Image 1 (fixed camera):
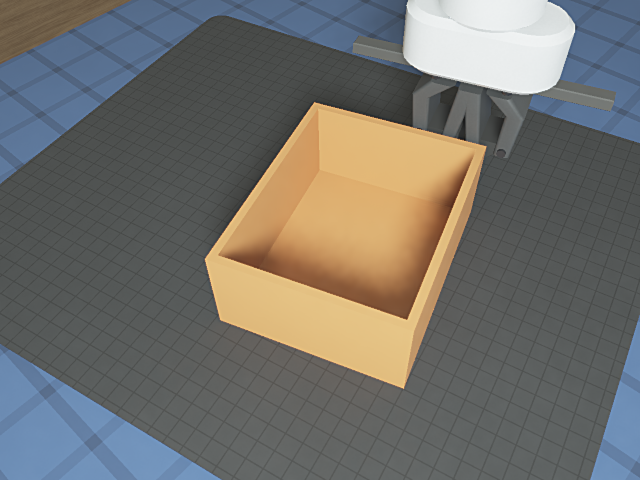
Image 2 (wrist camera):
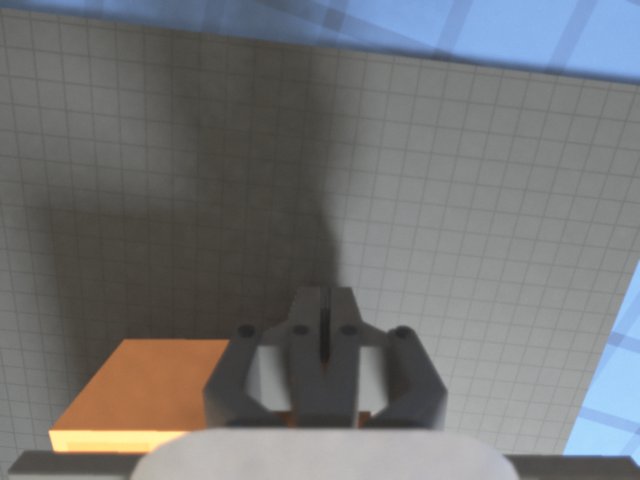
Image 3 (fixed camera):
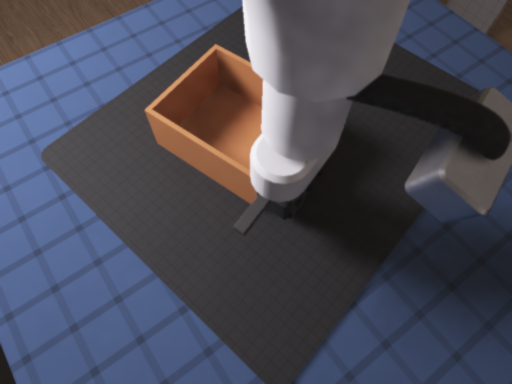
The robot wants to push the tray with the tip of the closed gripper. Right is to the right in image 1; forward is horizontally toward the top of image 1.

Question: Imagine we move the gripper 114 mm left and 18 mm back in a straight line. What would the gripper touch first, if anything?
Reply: The tray
